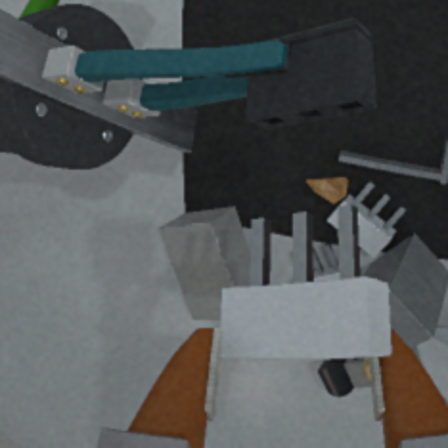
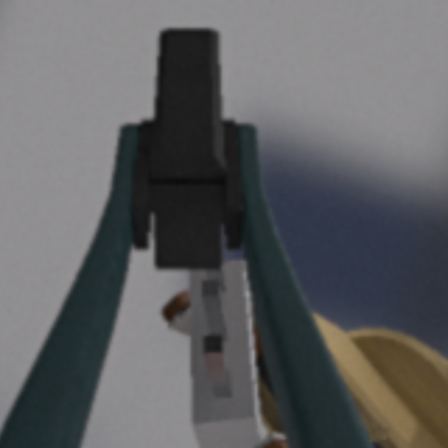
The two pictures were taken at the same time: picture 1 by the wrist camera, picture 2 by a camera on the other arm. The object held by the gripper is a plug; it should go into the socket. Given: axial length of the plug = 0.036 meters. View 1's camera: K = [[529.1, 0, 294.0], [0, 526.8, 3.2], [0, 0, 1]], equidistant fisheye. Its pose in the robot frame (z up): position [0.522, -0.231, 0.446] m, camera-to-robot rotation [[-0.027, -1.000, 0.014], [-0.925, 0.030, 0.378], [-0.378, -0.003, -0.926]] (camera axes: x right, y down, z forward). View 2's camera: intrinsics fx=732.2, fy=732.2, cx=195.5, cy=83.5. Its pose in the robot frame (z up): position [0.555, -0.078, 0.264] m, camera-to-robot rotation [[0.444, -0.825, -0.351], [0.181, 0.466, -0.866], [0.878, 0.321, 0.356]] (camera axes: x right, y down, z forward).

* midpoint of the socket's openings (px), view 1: [310, 115]
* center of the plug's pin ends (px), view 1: [302, 214]
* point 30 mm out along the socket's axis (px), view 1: [311, 226]
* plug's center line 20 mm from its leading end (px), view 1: [303, 293]
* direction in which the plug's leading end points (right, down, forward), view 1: [0.00, -0.77, 0.63]
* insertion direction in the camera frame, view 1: [0.00, -0.86, 0.51]
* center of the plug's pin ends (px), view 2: [210, 287]
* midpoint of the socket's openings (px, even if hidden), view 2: [189, 191]
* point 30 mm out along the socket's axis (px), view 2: [190, 295]
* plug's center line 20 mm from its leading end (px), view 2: [220, 338]
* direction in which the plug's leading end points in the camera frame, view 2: [-0.13, -0.73, -0.67]
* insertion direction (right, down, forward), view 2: [0.00, -0.79, -0.62]
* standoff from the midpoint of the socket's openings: 27.3 mm
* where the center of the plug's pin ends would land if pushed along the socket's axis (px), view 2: [212, 192]
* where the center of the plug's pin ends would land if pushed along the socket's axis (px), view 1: [302, 111]
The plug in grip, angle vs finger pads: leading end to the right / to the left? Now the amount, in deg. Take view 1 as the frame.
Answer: 0 deg
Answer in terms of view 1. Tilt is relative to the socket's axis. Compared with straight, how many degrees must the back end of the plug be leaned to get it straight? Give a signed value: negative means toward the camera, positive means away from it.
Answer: +8°
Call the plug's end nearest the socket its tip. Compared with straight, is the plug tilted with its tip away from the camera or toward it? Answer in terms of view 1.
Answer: It's tilted with its tip away from the camera.
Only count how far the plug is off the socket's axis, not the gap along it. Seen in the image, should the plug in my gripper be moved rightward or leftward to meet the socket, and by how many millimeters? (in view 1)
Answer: Rightward, 2.0 mm
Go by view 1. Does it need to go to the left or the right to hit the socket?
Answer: right
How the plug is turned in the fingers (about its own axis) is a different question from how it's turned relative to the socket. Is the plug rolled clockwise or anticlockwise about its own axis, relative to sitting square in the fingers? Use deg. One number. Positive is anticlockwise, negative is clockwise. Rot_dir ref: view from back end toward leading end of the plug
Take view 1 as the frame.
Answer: 30
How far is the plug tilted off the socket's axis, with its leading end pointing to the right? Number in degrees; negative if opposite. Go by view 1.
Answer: 0
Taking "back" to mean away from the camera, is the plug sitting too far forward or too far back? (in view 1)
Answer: too far forward
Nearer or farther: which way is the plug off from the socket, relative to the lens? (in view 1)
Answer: Nearer
